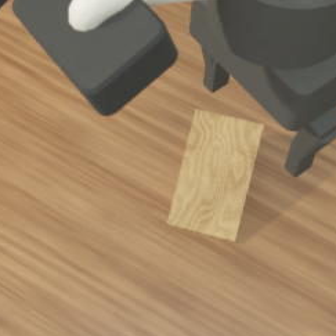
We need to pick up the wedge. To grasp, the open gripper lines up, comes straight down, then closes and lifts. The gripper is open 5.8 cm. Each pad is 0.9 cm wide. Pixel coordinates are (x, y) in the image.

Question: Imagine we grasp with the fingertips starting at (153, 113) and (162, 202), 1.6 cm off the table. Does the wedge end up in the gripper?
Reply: No.
